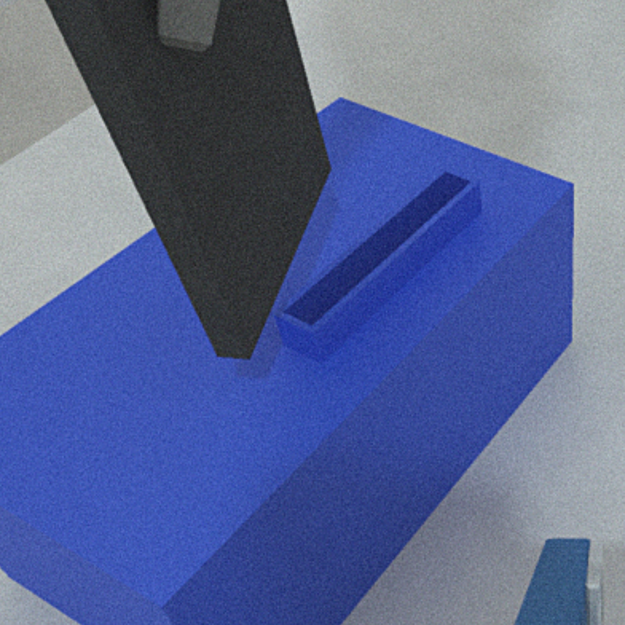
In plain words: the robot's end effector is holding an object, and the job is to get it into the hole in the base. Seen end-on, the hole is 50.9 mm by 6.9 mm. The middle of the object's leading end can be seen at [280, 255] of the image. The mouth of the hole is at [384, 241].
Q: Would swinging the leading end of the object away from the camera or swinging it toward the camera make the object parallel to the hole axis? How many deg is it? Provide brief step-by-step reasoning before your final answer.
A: If it were straight, the object would be seen about 51° from end-on
It's seen about 49° from end-on
Its tail end leans 51 - 49 = 2° toward the camera, so its leading end points away from the camera
Final answer: toward, 2°

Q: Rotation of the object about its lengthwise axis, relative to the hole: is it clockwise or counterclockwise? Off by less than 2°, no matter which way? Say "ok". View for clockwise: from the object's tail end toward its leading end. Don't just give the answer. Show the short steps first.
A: Across its leading end, its midline runs from [265, 254] to [294, 256]
Matched to the hole, that would run from [268, 249] to [291, 260]
So it's rolled about 24° counterclockwise
Final answer: counterclockwise

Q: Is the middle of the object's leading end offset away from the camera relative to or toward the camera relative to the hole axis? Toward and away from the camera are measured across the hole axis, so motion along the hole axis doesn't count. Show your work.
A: Leading end at [280, 255], hole at [384, 241]
Gap along the axis ≈ 8.5 mm
Pushed straight in, it lands at [290, 289]
Its miss has a component of 28.8 px toward the camera
Scale that way ≈ 3.38 px/mm
Offset = 28.8 / 3.38 = 8.5 mm
Final answer: toward

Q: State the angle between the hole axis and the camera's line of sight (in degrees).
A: 51°

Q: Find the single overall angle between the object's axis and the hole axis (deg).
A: 3°
